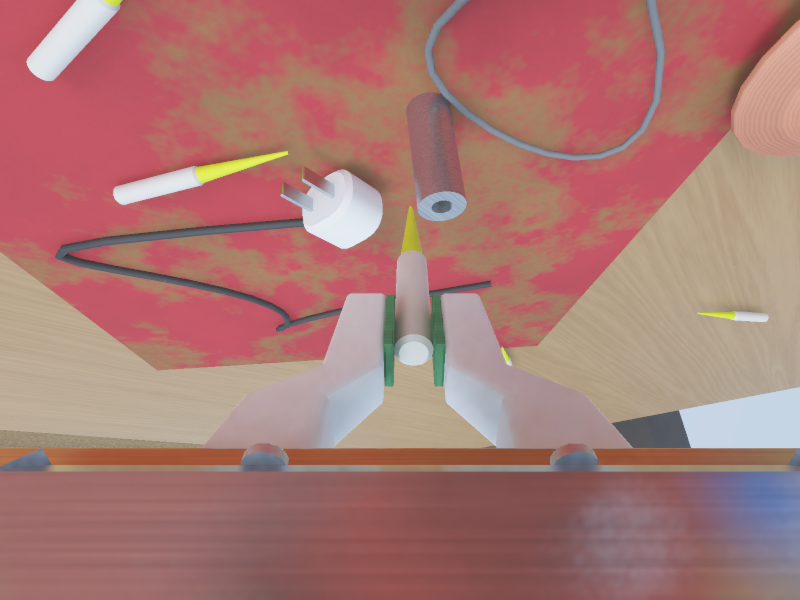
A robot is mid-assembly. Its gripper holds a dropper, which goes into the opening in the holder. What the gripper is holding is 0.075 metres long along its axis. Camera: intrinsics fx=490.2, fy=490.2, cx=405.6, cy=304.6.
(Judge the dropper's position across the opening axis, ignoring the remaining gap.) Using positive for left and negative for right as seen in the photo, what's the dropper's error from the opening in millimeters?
+10.2 mm
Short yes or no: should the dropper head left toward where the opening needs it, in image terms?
No
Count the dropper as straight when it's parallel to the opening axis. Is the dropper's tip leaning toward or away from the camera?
It's leaning away from the camera.
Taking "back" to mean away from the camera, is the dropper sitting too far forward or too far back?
too far forward
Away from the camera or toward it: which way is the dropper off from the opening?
toward
